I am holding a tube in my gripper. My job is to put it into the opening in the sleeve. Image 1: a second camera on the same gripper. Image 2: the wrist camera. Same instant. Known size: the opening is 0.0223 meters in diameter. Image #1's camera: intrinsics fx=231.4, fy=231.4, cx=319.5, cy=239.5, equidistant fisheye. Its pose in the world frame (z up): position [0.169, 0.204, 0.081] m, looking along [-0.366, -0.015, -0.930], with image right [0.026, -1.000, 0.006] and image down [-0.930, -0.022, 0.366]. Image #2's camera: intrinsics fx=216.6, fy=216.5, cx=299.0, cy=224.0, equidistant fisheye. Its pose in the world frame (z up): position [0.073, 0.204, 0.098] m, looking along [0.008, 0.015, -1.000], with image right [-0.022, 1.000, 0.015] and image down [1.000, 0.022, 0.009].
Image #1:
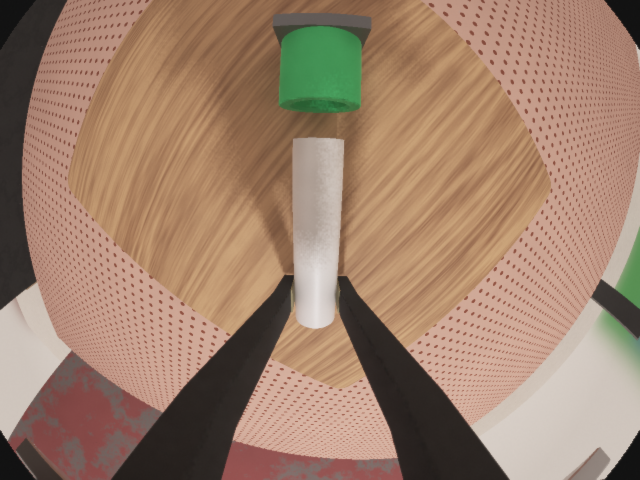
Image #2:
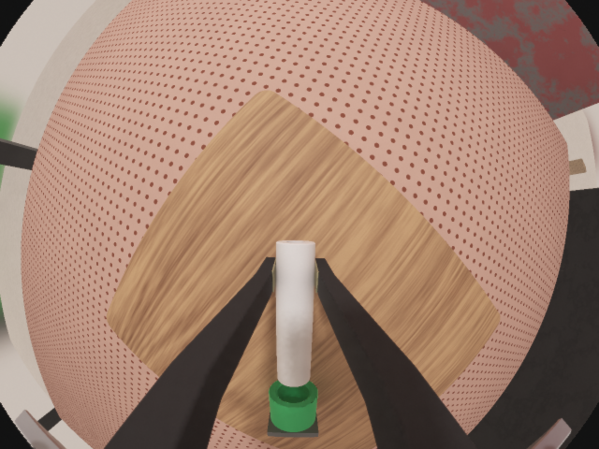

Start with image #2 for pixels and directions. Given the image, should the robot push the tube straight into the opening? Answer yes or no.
Yes. It's lined up and straight, so push it straight in.
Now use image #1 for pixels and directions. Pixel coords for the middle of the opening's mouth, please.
(319, 106)
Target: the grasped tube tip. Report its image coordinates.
(318, 139)
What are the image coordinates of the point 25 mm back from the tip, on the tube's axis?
(317, 196)
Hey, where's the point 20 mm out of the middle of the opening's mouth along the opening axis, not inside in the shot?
(318, 152)
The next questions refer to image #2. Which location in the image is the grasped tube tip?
(293, 376)
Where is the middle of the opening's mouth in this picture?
(293, 391)
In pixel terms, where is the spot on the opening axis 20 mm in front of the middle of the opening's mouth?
(293, 370)
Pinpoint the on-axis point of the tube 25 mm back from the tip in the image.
(294, 347)
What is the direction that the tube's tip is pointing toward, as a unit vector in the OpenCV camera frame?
[-0.02, 1.00, 0.01]
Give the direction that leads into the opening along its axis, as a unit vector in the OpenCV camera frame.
[-0.02, 1.00, 0.01]
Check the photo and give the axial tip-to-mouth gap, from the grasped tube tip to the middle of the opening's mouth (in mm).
14.5 mm
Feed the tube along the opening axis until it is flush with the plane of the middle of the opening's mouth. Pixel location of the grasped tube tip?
(293, 391)
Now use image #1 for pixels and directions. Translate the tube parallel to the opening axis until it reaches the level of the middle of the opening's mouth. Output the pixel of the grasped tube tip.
(319, 106)
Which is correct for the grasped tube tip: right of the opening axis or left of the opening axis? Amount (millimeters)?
Left, 0.1 mm
